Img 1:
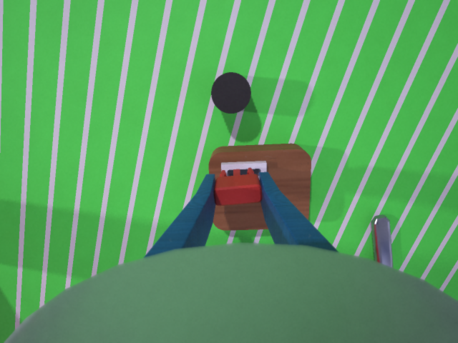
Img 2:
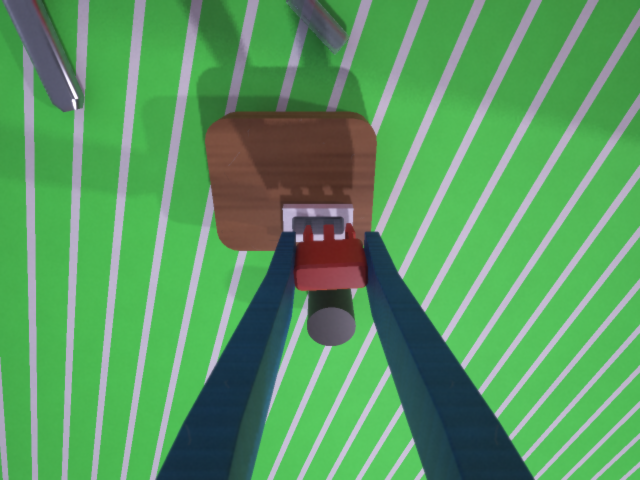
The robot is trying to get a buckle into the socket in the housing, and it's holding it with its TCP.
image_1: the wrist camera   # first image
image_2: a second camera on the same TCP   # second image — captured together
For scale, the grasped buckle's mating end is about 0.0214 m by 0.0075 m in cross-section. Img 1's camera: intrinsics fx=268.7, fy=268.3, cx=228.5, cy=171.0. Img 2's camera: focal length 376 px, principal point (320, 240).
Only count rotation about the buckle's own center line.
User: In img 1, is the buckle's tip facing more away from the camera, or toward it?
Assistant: Away
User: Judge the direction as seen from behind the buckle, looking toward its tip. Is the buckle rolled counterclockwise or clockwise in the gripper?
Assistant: Counterclockwise
